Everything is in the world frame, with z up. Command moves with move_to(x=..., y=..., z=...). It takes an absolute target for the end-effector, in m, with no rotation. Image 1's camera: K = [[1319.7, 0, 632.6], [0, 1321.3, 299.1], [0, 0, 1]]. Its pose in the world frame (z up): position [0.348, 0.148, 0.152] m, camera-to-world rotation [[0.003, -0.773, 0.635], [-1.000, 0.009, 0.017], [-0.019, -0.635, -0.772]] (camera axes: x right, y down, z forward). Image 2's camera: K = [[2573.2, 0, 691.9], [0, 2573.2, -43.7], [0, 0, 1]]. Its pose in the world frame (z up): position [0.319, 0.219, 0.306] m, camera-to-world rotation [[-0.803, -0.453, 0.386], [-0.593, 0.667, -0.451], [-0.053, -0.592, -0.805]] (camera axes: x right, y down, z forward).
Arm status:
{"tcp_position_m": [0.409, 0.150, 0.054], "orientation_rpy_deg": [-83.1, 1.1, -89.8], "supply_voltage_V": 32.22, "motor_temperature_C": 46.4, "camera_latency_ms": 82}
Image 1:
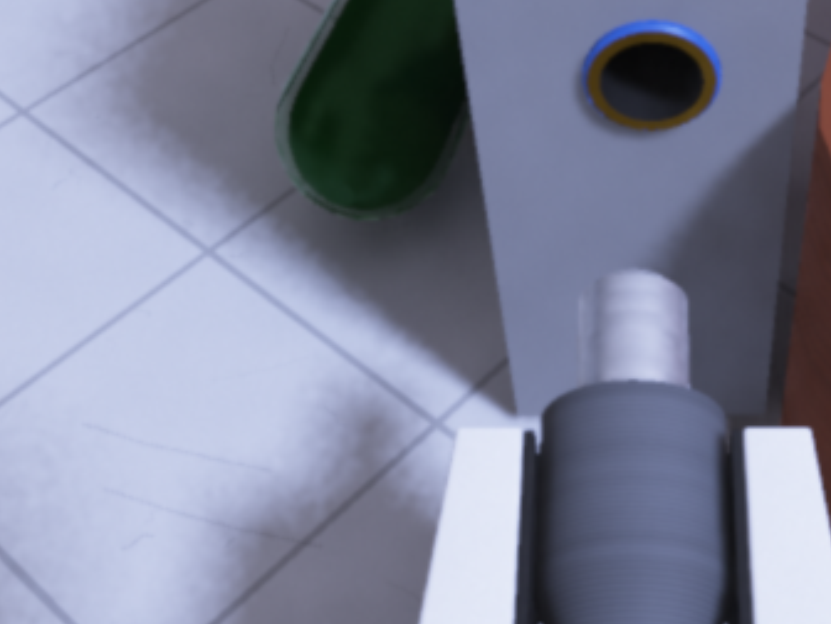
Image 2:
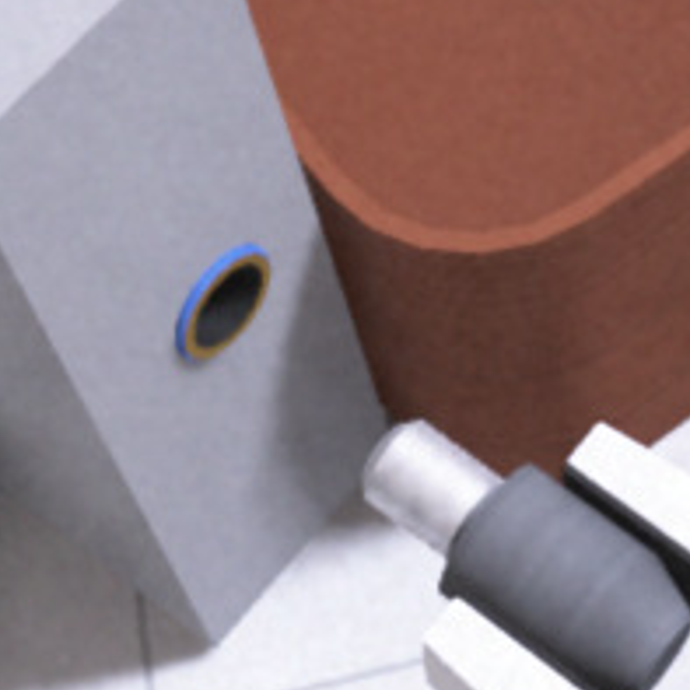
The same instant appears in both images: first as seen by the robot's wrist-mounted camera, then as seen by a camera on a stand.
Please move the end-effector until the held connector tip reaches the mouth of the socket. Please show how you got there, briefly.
Now at [0.409, 0.150, 0.054]
Move by [0.023, -0.002, 0.005]
x: 0.409 + 0.023 = 0.432
y: 0.150 - 0.002 = 0.148
z: 0.054 + 0.005 = 0.059
Answer: move_to(x=0.432, y=0.148, z=0.059)
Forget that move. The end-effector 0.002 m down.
move_to(x=0.409, y=0.150, z=0.052)
